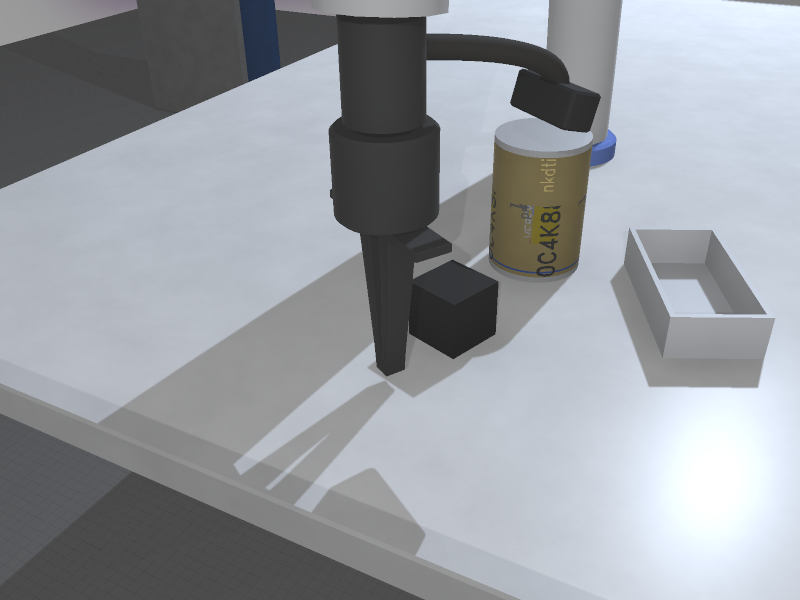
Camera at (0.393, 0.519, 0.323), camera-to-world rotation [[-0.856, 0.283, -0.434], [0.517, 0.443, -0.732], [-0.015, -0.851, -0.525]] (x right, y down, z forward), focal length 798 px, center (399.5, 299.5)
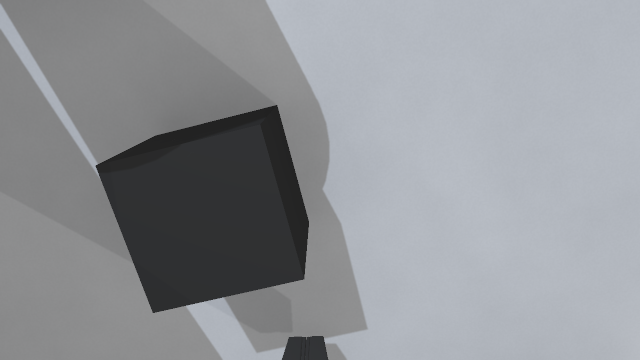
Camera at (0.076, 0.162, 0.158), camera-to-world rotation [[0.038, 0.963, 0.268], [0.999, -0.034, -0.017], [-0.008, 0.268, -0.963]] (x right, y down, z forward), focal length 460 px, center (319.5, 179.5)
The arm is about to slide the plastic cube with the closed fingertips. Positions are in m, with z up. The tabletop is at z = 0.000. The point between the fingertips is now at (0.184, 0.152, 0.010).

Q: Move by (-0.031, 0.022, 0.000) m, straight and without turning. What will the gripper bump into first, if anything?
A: Nothing

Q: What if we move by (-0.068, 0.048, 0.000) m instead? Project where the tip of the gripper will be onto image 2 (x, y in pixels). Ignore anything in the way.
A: (441, 173)

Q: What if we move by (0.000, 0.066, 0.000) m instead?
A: (485, 348)
